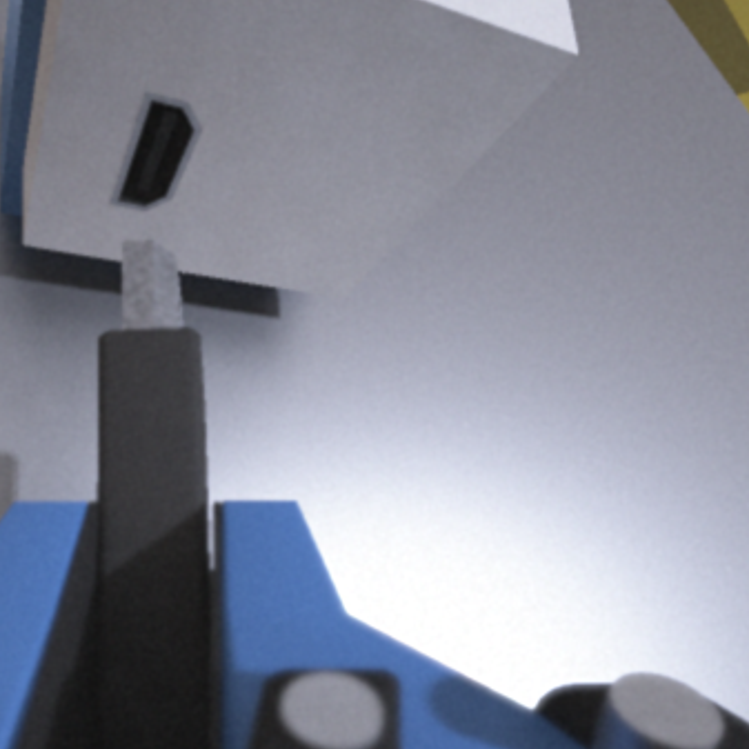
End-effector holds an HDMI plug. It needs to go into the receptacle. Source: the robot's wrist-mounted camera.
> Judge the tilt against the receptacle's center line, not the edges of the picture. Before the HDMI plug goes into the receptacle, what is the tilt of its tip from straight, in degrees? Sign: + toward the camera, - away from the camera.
-2°

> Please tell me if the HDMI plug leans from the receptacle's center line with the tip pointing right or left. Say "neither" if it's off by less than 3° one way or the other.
neither

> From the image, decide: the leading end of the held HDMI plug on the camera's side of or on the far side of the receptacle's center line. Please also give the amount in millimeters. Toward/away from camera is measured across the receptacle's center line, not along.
3 mm to the camera's side

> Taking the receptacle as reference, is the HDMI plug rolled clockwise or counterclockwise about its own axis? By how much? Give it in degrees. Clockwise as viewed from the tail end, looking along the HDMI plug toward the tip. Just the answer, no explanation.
21° counterclockwise

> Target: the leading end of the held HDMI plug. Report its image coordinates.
[156, 286]

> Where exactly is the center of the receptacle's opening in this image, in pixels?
[156, 160]

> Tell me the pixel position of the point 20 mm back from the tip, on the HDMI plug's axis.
[159, 485]

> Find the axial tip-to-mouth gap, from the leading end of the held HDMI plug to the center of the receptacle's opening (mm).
17

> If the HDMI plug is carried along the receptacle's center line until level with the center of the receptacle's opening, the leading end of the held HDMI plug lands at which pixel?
[150, 136]

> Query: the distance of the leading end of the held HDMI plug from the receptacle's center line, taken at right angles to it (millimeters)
3
